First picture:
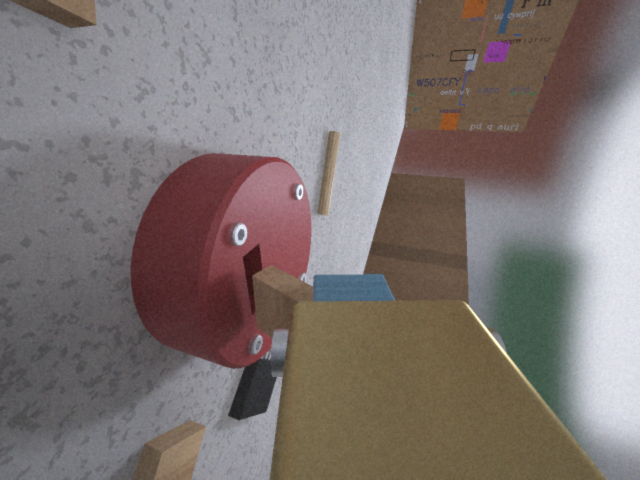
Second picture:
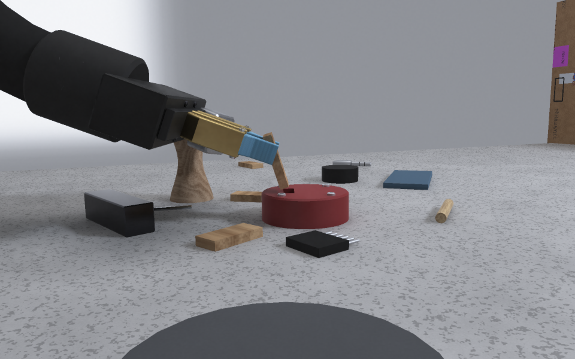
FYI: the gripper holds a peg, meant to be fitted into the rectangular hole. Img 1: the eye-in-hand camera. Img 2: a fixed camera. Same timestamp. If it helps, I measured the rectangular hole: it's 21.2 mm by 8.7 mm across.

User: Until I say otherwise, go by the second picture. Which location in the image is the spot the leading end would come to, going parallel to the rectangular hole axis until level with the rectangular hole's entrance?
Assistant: (284, 191)

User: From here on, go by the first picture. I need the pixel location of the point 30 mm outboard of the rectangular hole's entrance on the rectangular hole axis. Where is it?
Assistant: (351, 301)

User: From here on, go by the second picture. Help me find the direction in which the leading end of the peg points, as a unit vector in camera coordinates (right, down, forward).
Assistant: [0.31, 0.93, 0.19]

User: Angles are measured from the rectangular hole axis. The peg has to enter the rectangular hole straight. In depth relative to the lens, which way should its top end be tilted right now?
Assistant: Away from the lens

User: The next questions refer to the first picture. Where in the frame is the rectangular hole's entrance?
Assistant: (255, 280)

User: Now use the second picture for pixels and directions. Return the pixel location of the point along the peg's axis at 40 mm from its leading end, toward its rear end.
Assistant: (268, 138)

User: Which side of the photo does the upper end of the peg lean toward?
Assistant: The left.

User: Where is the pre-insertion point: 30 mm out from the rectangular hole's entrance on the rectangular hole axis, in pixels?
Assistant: (288, 153)

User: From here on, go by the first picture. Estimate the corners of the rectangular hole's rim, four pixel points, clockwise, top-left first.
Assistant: (242, 257), (259, 243), (266, 298), (251, 315)

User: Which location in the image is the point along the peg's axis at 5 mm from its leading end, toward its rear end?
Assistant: (276, 304)

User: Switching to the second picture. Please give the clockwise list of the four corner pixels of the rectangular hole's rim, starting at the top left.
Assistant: (283, 188), (293, 188), (294, 193), (283, 193)

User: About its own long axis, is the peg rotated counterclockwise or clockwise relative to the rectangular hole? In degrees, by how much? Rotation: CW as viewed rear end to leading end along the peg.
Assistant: Clockwise, 0.6 degrees

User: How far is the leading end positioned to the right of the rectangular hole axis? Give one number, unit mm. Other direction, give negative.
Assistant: -3.5

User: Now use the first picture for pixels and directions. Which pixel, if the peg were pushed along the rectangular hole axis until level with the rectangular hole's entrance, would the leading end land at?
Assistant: (250, 293)

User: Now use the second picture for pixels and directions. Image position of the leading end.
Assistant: (284, 185)

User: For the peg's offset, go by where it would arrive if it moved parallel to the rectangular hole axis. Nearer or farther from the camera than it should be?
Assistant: nearer

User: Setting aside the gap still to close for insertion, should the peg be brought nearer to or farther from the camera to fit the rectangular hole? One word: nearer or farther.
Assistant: farther

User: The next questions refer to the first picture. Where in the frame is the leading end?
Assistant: (264, 297)

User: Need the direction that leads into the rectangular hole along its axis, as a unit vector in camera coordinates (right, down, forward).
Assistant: [-0.94, -0.15, 0.30]

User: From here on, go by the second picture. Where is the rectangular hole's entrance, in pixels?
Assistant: (288, 190)
